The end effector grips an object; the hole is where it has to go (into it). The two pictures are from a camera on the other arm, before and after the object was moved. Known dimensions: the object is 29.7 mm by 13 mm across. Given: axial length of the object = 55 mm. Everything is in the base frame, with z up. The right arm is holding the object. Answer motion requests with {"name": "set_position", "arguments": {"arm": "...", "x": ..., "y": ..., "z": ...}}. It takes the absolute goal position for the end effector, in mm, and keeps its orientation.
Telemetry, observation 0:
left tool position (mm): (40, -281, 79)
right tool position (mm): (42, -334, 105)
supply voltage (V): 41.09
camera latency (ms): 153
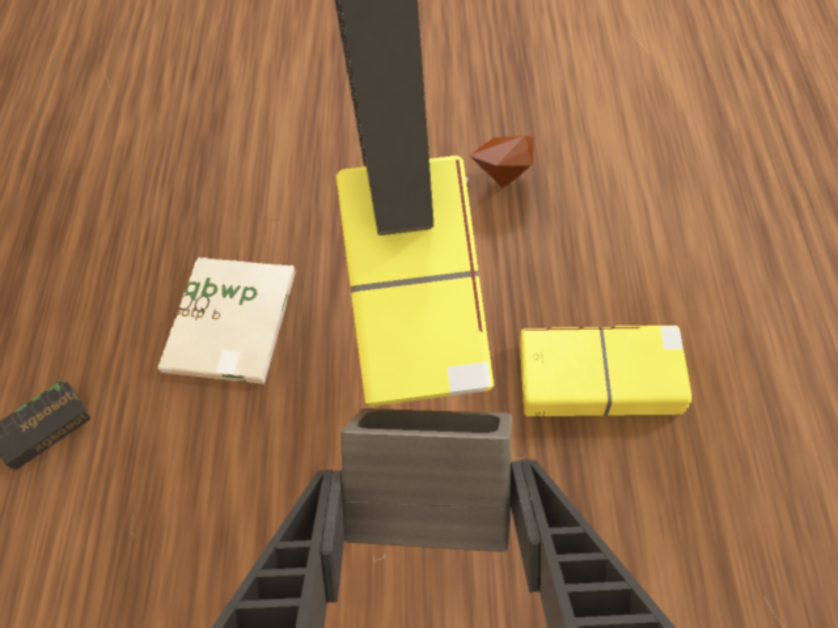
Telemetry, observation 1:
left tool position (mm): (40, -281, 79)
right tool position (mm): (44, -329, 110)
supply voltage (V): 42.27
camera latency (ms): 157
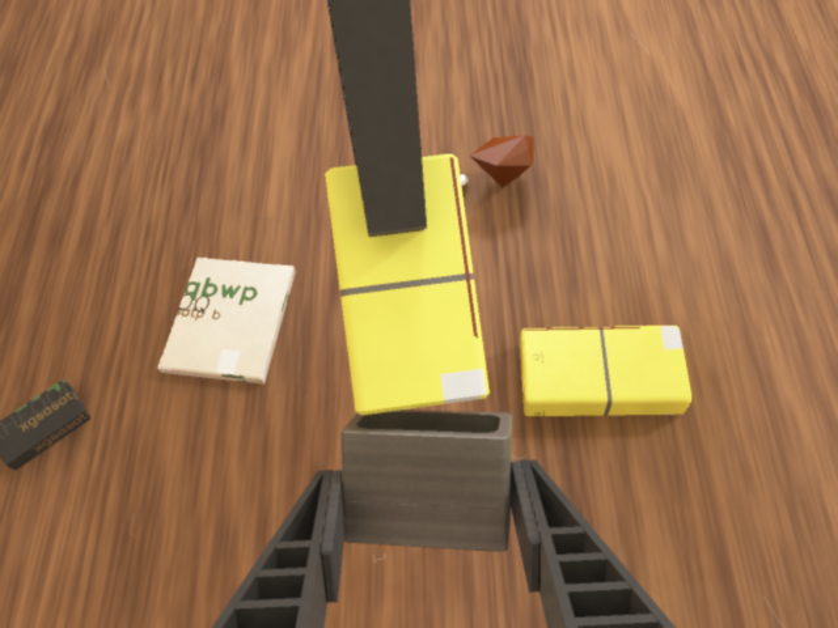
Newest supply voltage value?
42.27 V

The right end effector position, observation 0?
(42, -334, 105)

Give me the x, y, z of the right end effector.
(44, -329, 110)

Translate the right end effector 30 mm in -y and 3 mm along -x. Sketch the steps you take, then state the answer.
Now at (44, -329, 110)
Move by (-3, -30, 0)
x: 44 - 3 = 41
y: -329 - 30 = -359
z: 110 + 0 = 110
So: {"name": "set_position", "arguments": {"arm": "right", "x": 41, "y": -359, "z": 110}}
